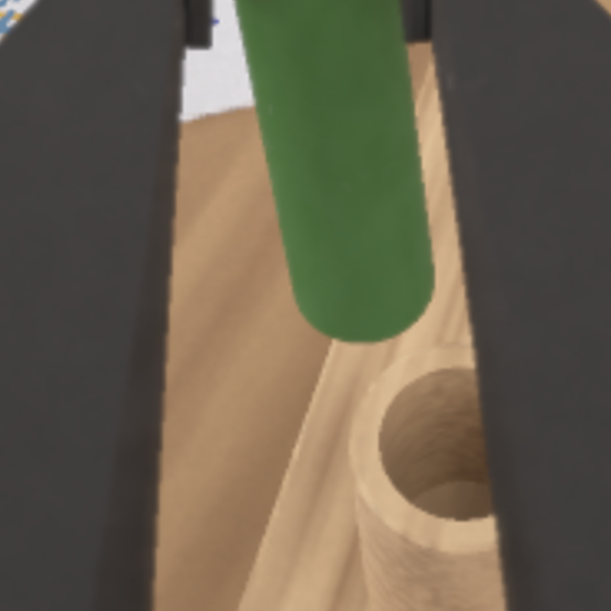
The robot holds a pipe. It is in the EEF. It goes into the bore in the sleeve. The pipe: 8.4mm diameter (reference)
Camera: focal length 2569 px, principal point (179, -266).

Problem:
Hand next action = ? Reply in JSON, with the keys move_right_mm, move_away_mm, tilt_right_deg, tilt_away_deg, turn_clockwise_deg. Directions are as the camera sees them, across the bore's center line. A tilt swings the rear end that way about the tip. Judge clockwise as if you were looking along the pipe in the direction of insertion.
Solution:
{"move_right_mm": 5.2, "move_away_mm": 0.9, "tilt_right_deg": 2, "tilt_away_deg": -1, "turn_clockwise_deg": 0}
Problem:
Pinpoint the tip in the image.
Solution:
(363, 279)
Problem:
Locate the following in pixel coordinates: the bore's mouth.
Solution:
(460, 442)
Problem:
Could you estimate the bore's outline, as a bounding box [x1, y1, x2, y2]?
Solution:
[379, 367, 543, 520]
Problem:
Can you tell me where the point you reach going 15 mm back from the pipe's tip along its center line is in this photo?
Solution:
(340, 136)
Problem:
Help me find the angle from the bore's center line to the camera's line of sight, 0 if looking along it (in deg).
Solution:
26
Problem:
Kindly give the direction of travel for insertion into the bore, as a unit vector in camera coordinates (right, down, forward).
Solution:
[0.10, 0.66, 0.75]
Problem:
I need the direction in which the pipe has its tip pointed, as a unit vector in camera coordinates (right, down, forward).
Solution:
[0.14, 0.67, 0.73]
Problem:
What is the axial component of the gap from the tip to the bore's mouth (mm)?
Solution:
23.4
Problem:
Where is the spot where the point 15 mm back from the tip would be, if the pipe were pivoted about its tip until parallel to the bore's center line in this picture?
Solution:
(349, 140)
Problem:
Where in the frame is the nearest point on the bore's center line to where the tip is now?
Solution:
(452, 260)
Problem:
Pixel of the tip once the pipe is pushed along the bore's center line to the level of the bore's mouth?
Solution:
(381, 459)
